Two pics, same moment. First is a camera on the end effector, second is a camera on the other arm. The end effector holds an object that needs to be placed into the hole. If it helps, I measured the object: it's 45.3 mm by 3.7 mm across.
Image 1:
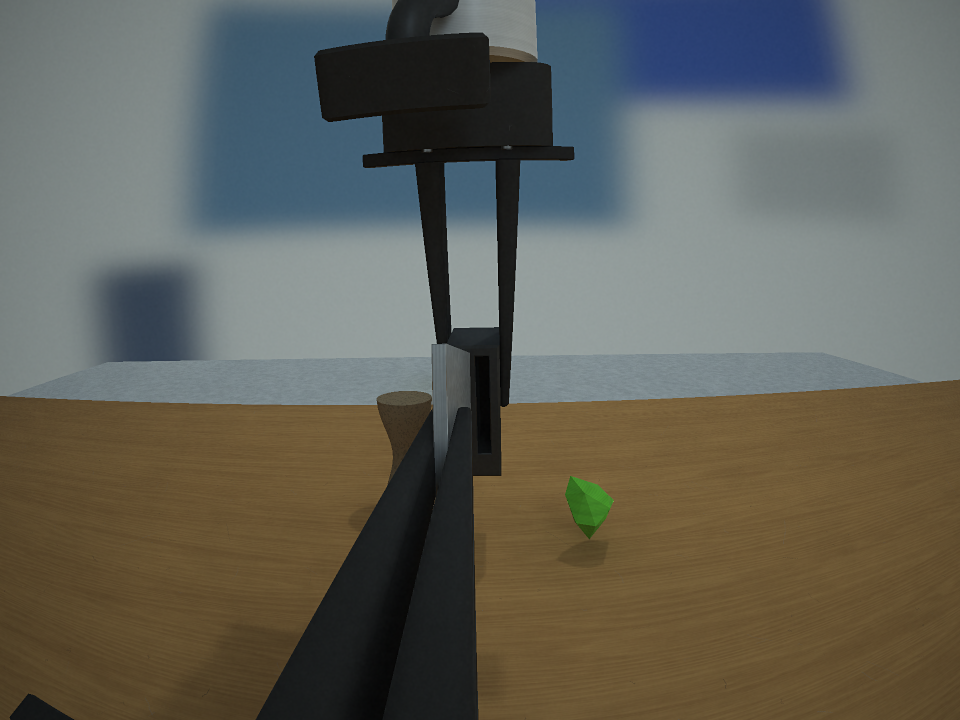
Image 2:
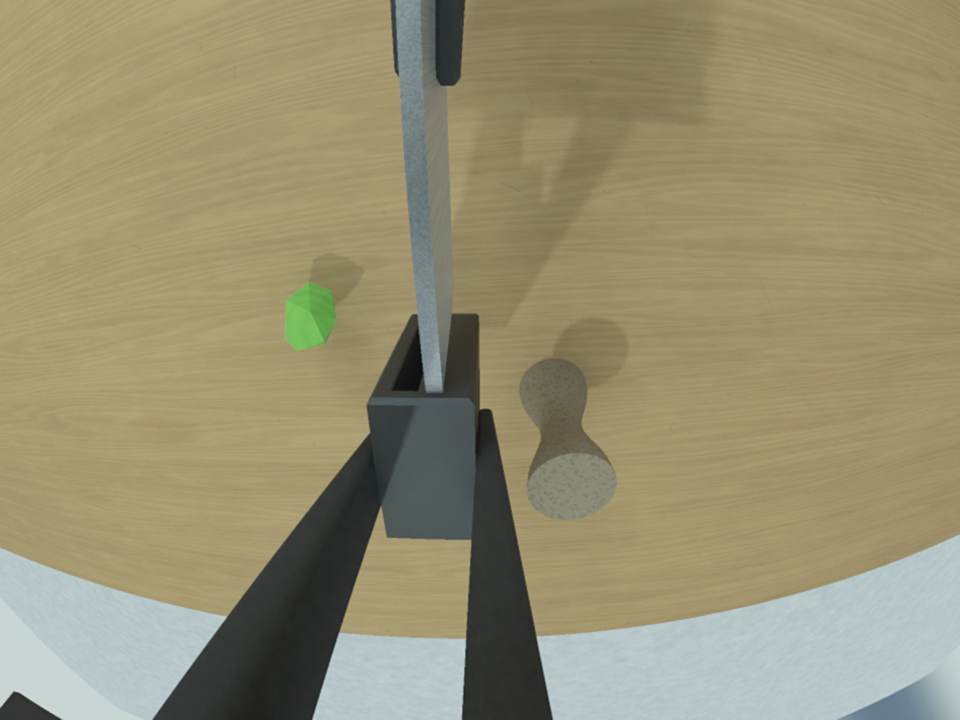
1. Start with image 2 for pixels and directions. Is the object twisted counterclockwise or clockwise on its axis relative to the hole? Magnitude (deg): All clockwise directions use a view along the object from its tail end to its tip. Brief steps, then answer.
Across its tip, its midline runs from [434, 334] to [449, 334]
Matched to the hole, that would run from [434, 334] to [449, 334]
So it's rolled about 0°
=> 0 degrees

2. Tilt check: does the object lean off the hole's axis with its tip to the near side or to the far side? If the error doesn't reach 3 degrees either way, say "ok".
Far side

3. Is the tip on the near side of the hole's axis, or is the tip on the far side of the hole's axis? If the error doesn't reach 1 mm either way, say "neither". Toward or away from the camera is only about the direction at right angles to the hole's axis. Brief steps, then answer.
Image 2: tip at [442, 334], hole at [418, 351]
Image 1: tip at [466, 404], hole at [483, 406]
Let g be the gap along the axis, d the offset away from image 2's camera, and s the offset to the right in image 2
s ≈ 6.5 mm
In image 2 it looks 4.1 mm out along the axis: 0.93 g + 0.36 d - 0.01 s = 4.1
In image 1 it looks -0.7 mm out along the axis: 0.36 g + 0.91 d + 0.21 s = -0.7
Solving: g = 6.3 mm, d = -4.8 mm
=> Near side

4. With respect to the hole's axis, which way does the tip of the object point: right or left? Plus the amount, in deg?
Right, 2 degrees
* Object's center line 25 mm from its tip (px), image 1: [462, 409]
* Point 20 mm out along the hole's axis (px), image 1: [481, 423]
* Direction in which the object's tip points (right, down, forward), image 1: [0.03, 0.01, 1.00]
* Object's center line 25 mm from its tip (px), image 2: [436, 246]
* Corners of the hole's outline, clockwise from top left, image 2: [419, 324], [438, 324], [417, 390], [391, 390]
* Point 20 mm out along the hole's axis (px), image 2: [414, 279]
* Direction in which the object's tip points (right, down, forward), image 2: [0.00, 0.79, 0.62]
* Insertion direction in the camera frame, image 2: [0.01, 0.92, 0.38]
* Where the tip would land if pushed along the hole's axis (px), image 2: [443, 356]
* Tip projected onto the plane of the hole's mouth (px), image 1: [467, 399]

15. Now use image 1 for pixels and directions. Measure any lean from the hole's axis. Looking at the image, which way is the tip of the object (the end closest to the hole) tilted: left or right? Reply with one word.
right

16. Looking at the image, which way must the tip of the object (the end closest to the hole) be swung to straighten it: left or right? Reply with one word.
left
